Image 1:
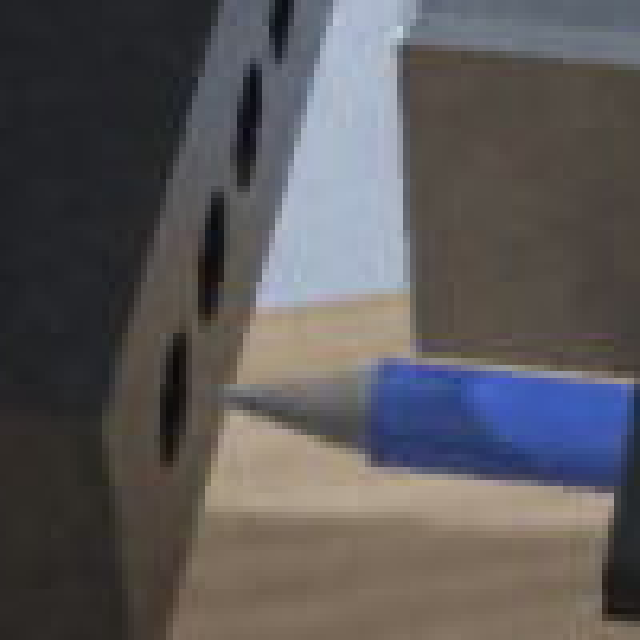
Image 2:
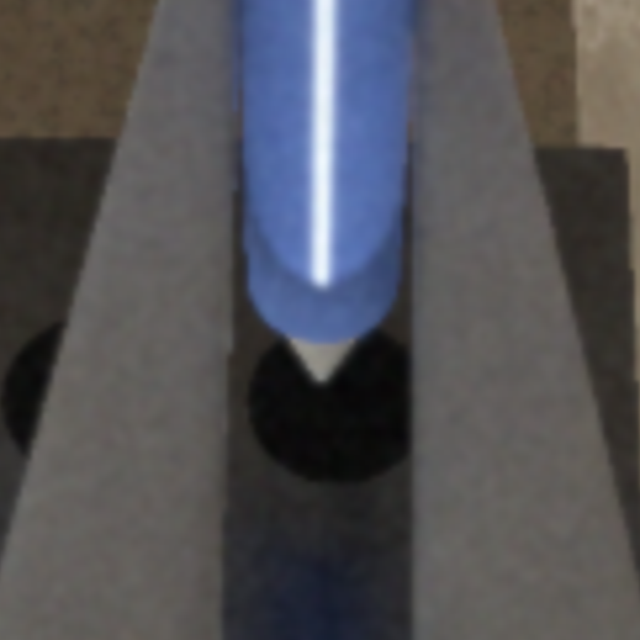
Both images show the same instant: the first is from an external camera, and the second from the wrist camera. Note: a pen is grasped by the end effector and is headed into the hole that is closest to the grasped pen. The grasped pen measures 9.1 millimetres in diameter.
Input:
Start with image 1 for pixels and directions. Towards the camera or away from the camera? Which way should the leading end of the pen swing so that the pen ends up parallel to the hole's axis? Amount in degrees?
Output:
0 deg
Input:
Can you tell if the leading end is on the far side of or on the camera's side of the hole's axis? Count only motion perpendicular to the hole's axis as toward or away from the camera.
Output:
far side
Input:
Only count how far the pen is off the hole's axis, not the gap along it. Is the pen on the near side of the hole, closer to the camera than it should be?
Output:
No
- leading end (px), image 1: [215, 395]
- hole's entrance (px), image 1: [174, 397]
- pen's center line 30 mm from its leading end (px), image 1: [571, 433]
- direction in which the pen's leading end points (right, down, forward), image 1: [-0.99, -0.11, 0.11]
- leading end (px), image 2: [321, 373]
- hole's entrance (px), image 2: [337, 400]
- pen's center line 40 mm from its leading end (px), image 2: [326, 43]
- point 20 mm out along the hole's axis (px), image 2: [342, 257]
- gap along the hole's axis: 3 mm
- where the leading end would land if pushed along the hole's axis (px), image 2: [321, 395]
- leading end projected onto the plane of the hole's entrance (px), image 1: [177, 391]
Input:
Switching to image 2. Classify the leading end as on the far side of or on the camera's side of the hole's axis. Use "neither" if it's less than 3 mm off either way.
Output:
neither
